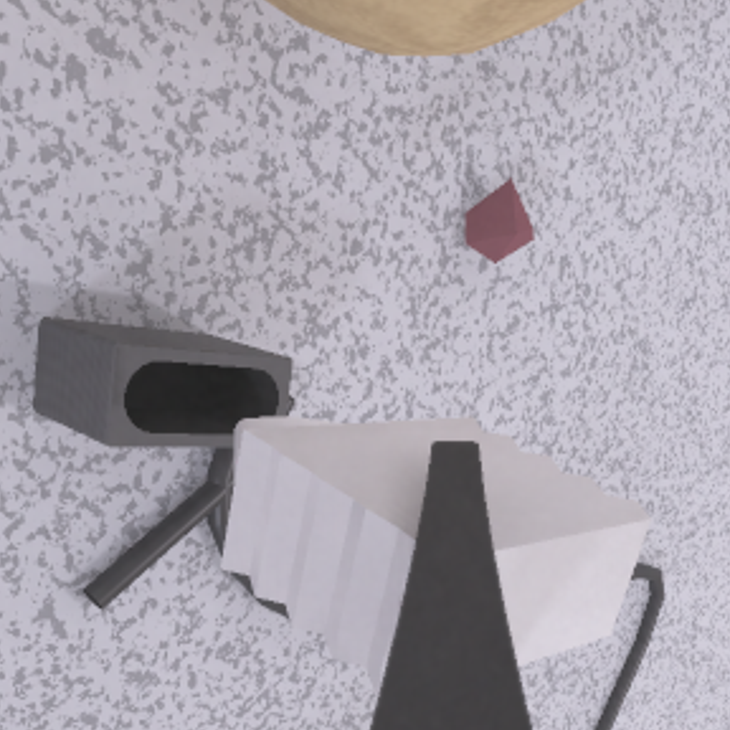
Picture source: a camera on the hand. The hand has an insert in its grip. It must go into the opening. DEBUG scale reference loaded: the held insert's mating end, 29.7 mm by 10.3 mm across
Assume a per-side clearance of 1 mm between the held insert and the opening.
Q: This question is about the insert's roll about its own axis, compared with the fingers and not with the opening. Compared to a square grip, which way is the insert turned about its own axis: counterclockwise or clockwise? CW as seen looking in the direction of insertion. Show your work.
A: Across its leading end, its midline runs from (264,442) to (268,417)
Square in the fingers, that would run from (266,441) to (266,417)
So it's rolled about 11° clockwise
=> Clockwise
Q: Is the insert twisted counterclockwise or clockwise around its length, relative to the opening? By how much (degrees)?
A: Counterclockwise, 4°
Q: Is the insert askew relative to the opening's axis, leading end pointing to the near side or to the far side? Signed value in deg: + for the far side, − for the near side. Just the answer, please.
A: -2
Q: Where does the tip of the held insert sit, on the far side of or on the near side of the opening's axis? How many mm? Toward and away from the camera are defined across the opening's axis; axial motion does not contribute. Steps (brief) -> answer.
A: Leading end at (266,429), opening at (206,399)
Gap along the axis ≈ 24.7 mm
Pushed straight in, it lands at (178,397)
Its miss has a component of 27.2 px to the near side
Scale that way ≈ 4.92 px/mm
Offset = 27.2 / 4.92 = 5.5 mm
=> Near side, 5.5 mm
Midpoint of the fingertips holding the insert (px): (454,536)
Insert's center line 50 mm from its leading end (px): (496,574)
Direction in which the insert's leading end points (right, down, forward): [-0.69, -0.44, 0.58]
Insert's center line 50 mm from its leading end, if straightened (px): (511,520)
